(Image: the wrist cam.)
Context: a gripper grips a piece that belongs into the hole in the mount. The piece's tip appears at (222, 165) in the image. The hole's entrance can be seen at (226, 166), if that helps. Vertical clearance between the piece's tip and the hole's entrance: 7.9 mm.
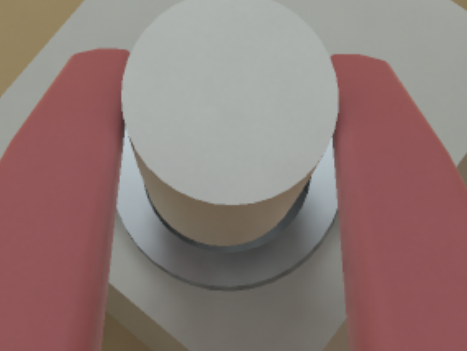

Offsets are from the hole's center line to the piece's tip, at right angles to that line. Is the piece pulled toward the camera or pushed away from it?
pulled

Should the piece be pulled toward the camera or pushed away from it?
pushed

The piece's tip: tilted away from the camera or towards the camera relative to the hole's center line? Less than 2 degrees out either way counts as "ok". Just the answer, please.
away

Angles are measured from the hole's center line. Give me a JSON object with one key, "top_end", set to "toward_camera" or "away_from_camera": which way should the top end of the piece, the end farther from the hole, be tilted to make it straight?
{"top_end": "away_from_camera"}

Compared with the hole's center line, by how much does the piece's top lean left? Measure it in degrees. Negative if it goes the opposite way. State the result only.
-5

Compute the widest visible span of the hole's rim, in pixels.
169 px

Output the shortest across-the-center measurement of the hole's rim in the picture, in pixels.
166 px

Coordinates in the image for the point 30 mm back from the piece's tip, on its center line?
(228, 106)

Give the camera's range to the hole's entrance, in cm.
20.8 cm

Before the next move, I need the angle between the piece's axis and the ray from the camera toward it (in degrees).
12 degrees

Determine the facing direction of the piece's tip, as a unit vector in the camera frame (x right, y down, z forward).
[0.02, 0.43, 0.90]

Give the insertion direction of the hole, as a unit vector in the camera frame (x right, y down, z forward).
[0.11, 0.48, 0.87]

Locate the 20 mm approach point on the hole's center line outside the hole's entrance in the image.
(214, 121)

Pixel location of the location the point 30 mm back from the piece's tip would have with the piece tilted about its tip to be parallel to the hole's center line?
(202, 91)

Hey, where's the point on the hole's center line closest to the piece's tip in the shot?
(222, 150)

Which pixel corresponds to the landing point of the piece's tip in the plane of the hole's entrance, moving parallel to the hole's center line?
(226, 181)
